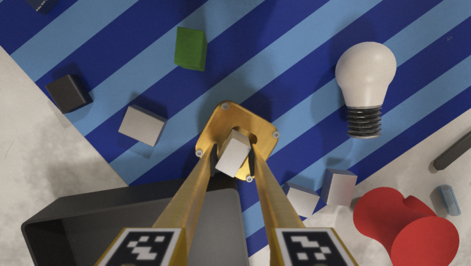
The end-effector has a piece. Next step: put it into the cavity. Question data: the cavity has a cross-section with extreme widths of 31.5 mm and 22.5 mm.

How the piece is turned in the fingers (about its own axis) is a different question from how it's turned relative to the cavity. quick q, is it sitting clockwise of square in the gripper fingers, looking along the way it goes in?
yes
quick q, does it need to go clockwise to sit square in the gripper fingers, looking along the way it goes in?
no
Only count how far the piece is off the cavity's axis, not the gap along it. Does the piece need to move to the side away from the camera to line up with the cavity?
Yes
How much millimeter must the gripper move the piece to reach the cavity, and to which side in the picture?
2.6 mm to the right
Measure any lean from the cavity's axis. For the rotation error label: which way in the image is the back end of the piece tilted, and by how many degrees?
Left, 4°
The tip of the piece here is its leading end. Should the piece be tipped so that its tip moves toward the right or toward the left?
Its tip should move toward the left.
